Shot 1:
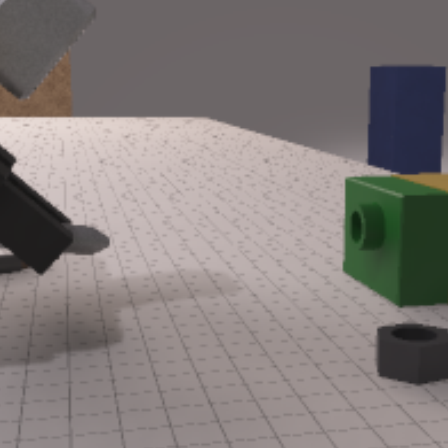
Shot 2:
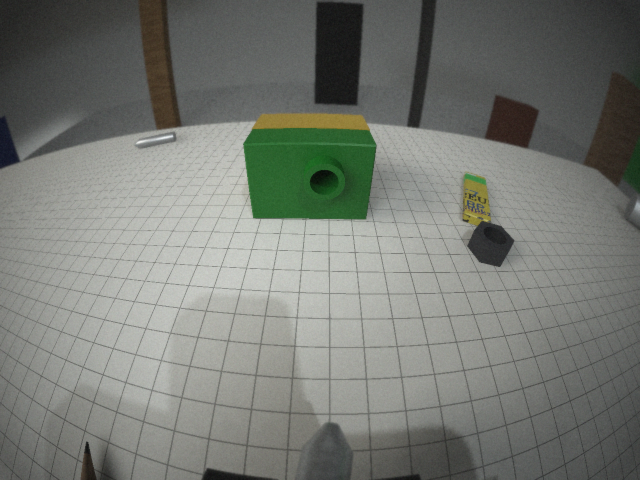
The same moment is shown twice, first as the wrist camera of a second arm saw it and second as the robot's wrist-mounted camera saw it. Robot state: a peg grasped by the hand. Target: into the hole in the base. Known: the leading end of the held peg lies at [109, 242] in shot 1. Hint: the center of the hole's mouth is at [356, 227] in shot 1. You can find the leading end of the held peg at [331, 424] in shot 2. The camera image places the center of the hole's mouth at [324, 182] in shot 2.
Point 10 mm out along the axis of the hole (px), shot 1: [329, 228]
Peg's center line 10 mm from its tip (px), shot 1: [78, 239]
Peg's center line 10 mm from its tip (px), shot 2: [323, 472]
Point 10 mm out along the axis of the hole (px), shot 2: [324, 195]
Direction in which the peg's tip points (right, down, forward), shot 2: [0.16, -0.58, 0.80]
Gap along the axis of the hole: 86 mm
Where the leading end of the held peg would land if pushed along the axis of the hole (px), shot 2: [323, 186]
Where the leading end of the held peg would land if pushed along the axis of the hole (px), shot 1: [355, 231]
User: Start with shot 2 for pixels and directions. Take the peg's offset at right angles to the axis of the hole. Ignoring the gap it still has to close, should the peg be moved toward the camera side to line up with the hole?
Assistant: Yes
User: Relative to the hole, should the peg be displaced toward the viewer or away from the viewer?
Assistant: Toward the viewer
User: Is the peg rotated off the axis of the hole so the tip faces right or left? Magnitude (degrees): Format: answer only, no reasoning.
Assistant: Right, 9°
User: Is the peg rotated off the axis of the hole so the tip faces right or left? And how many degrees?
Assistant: Right, 9°
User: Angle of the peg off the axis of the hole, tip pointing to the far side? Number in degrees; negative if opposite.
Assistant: +6
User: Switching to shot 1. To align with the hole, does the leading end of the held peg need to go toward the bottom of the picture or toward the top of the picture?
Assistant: Up
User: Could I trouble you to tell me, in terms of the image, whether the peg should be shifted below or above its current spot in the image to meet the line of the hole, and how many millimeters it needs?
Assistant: Above, 2 mm
